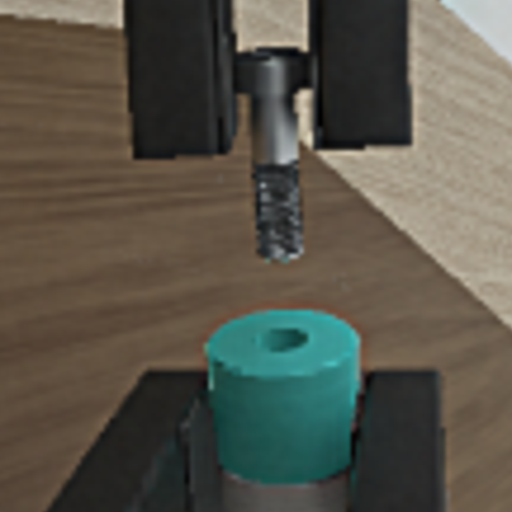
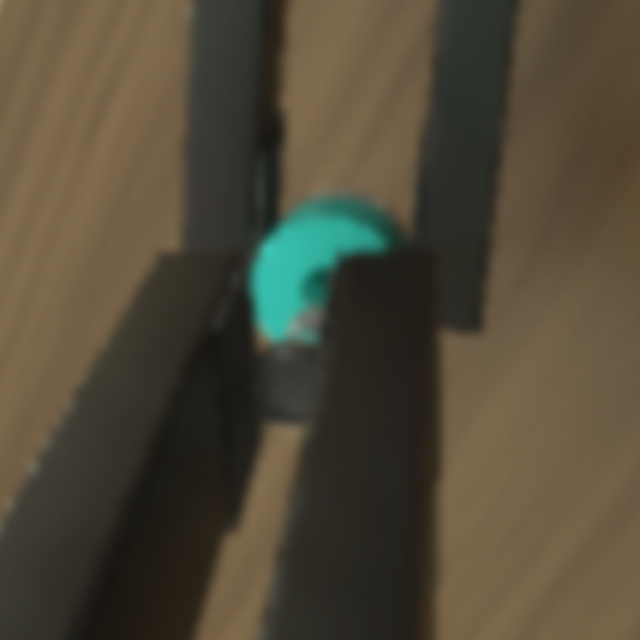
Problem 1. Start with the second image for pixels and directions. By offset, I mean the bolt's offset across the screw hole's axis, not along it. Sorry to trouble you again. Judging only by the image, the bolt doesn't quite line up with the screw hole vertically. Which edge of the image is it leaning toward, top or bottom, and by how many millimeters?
Bottom, 1.7 mm
